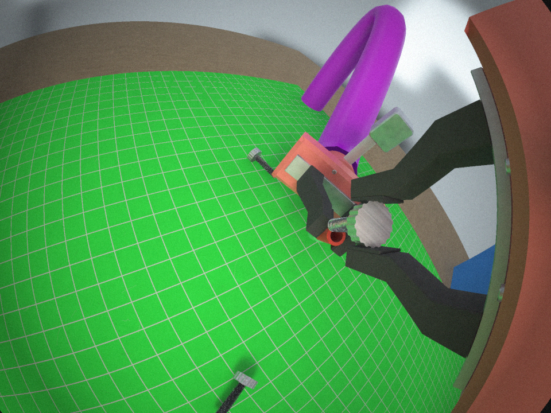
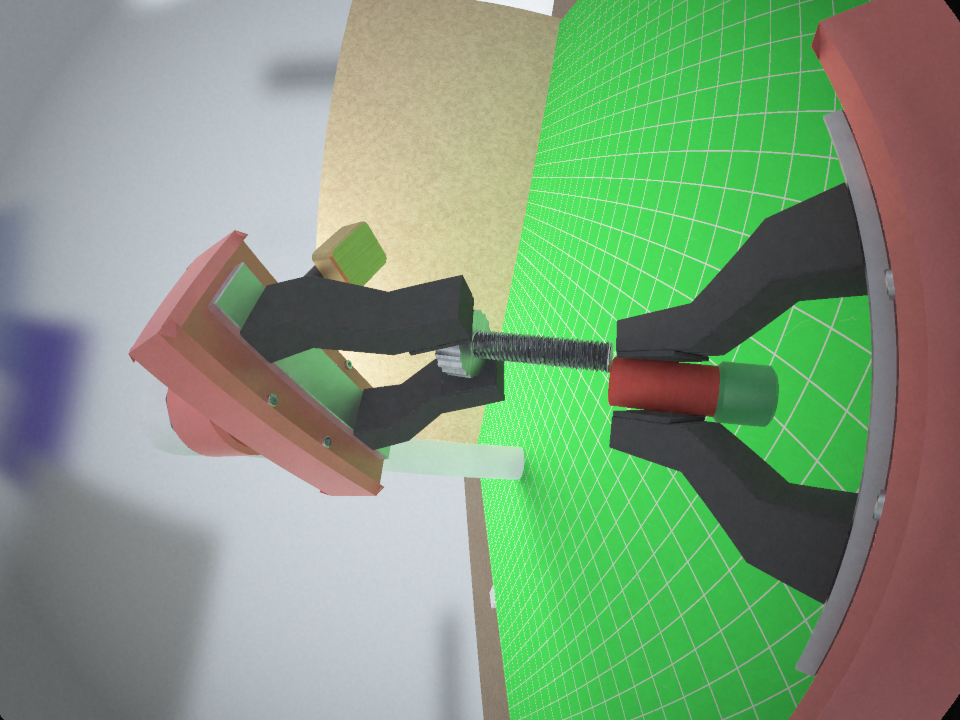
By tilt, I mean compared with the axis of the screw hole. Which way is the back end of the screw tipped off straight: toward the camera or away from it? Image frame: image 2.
The back end is tipped toward the camera.

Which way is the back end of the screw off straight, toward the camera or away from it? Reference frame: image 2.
Toward the camera, by 2°.

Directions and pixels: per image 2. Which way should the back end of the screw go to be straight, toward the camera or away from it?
Away from the camera, by 2°.

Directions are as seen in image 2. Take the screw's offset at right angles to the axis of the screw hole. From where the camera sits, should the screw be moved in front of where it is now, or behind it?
behind

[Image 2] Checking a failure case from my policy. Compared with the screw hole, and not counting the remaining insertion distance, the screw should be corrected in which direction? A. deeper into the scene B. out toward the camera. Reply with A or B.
A

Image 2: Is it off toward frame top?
Yes

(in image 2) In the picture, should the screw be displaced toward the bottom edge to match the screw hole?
Yes
